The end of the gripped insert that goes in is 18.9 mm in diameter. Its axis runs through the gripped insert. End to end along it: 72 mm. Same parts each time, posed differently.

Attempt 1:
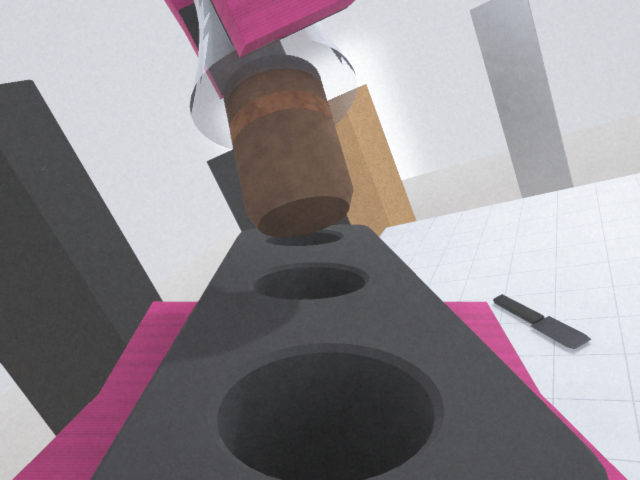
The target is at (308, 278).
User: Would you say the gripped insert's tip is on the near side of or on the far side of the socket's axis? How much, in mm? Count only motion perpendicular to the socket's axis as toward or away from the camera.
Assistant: near side, 6.7 mm
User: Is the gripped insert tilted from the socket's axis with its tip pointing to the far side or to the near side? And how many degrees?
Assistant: near side, 32°
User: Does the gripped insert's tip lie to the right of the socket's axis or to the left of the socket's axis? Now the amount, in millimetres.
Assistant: left, 0.4 mm
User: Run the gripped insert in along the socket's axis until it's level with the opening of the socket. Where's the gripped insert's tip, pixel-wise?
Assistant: (306, 289)
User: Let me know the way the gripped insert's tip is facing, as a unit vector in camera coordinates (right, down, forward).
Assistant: [0.23, 0.92, -0.32]

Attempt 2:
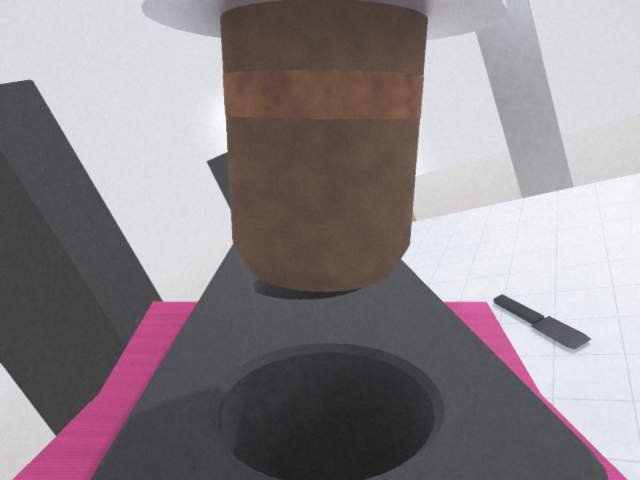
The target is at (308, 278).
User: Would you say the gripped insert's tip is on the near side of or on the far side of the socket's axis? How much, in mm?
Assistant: near side, 33.0 mm
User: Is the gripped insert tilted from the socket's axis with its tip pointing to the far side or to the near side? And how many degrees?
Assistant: far side, 5°
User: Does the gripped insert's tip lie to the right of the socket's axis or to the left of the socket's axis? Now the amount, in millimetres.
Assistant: right, 1.8 mm
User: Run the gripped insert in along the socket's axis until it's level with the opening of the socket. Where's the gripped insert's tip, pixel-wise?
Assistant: (324, 363)
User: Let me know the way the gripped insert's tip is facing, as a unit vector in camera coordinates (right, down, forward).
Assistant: [-0.01, 0.95, 0.31]
